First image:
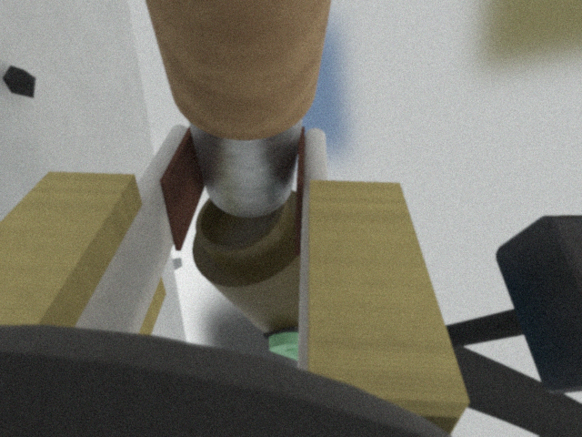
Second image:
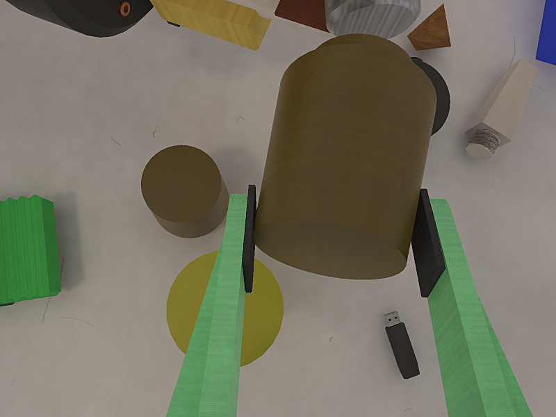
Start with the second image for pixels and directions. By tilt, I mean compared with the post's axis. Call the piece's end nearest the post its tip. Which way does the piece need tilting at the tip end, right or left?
Left
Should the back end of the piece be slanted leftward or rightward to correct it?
It should be slanted rightward.
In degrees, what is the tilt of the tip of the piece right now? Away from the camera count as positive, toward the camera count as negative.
+22°
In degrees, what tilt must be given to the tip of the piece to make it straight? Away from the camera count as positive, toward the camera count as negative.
-22°
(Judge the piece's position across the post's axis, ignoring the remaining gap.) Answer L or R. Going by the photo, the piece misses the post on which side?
L
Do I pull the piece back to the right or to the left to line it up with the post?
right
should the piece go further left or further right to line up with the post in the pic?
further right
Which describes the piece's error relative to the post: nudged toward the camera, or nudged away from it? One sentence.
It's nudged away from the camera.
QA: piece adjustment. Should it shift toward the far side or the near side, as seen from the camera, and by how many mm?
Near side, 2.9 mm
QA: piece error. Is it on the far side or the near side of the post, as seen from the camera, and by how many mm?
Far side, 2.9 mm
